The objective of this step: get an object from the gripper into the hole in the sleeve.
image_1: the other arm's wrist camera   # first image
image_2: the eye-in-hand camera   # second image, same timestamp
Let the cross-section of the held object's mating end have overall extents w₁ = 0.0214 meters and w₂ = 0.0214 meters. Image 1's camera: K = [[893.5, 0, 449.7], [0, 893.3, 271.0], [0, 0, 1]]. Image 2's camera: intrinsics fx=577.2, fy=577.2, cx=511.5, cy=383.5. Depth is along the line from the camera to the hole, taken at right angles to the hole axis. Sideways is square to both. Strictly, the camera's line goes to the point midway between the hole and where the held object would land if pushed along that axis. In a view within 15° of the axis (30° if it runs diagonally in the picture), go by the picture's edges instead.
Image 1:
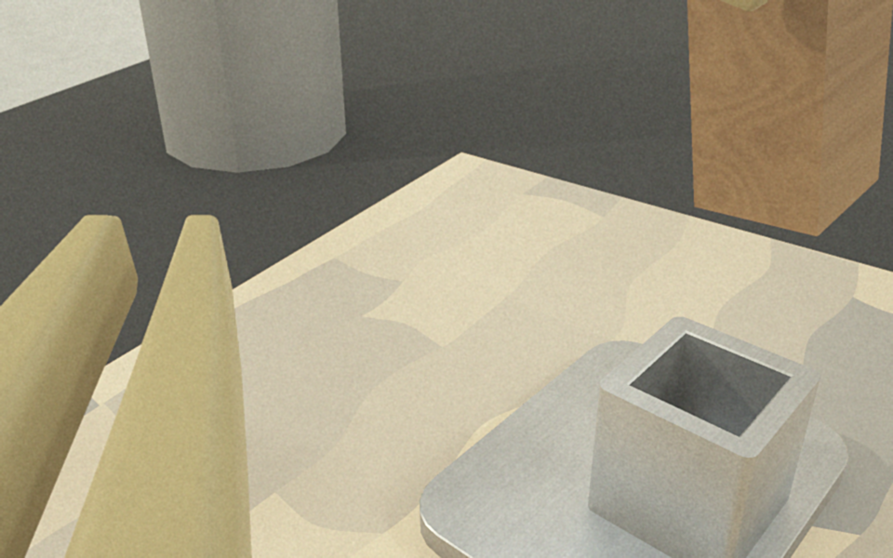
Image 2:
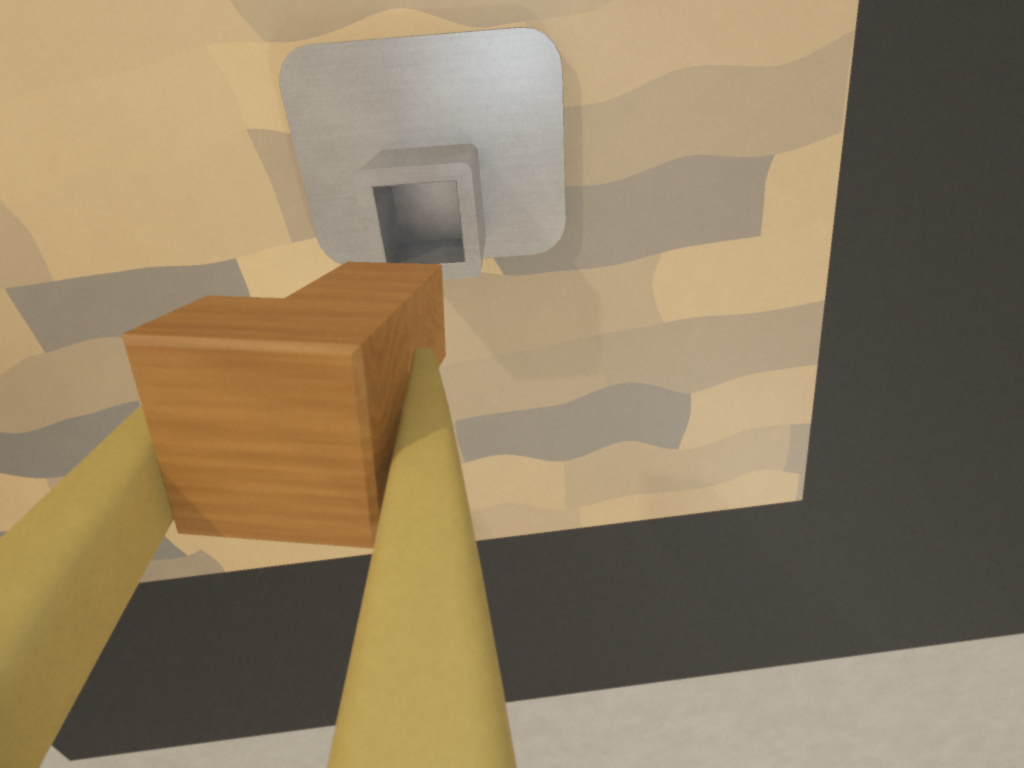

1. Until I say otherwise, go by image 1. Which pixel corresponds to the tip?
[785, 193]
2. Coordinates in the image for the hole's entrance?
[710, 379]
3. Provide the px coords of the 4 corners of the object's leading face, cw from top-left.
[694, 206], [758, 156], [878, 179], [817, 236]
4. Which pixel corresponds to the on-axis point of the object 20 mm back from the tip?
[788, 78]
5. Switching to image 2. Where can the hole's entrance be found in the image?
[419, 226]
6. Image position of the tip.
[397, 309]
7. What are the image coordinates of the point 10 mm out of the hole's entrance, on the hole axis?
[414, 236]
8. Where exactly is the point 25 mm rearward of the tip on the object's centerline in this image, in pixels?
[360, 348]
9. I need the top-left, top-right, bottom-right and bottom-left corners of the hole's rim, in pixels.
[372, 187], [455, 181], [464, 262], [387, 267]
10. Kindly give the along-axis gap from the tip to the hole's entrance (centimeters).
4.32
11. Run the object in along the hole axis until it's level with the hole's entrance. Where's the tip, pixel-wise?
[422, 250]
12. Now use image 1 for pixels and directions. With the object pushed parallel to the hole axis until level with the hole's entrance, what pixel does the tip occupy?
[743, 394]
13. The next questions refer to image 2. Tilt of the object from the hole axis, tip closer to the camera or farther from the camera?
Farther
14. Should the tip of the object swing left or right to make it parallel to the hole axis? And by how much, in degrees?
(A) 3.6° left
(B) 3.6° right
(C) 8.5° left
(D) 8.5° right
C
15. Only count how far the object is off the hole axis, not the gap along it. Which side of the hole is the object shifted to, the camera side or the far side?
The far side, 6.0 mm.
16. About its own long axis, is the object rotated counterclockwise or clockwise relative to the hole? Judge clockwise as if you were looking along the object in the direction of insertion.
Clockwise
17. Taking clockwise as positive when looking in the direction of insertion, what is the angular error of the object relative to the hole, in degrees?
4.0°
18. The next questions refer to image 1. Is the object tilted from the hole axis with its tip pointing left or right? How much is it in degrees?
8.7° right
